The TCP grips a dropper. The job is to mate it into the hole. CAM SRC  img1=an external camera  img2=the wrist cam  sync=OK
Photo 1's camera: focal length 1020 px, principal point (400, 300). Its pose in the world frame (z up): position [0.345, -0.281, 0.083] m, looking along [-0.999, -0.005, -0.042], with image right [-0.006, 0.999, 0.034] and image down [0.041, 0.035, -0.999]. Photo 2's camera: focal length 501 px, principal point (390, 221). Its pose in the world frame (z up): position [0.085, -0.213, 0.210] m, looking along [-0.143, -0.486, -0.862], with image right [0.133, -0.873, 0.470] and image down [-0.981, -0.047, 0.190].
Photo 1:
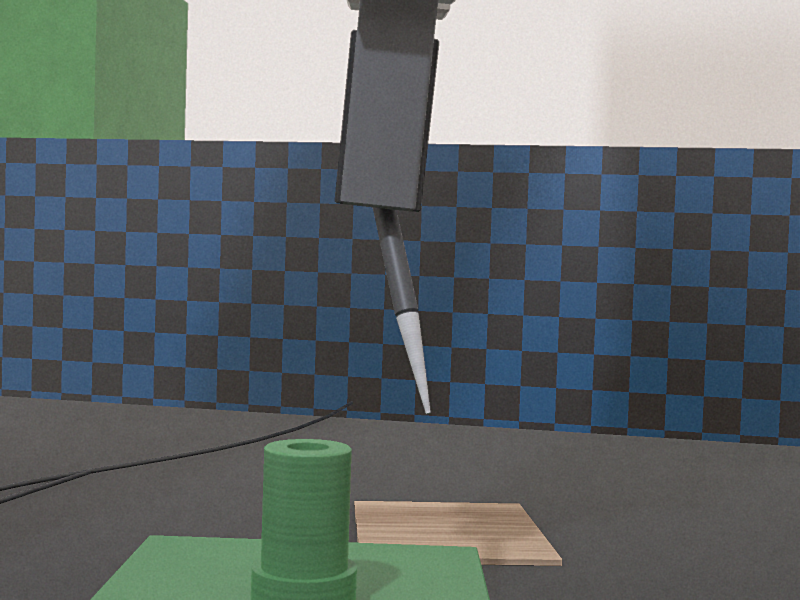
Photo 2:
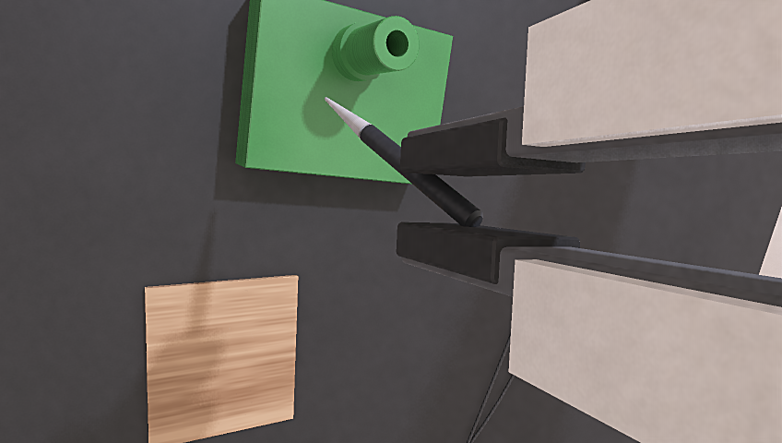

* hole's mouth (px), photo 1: (308, 446)
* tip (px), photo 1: (428, 413)
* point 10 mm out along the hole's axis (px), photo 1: (309, 401)
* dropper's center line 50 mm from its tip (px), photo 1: (388, 228)
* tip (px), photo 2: (325, 98)
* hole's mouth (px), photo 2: (397, 43)
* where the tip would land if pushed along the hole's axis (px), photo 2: (321, 99)
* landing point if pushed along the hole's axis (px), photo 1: (427, 431)
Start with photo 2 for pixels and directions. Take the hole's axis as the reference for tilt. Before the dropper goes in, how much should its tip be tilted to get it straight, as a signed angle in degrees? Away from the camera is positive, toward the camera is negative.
+5.9°
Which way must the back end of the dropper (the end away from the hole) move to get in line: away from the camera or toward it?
Toward it
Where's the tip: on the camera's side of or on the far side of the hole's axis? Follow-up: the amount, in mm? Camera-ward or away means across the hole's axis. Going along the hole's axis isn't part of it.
camera's side, 33.2 mm
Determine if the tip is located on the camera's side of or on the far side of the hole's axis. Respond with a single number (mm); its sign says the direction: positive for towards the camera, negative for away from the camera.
33.2
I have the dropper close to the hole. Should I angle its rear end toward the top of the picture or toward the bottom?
Top
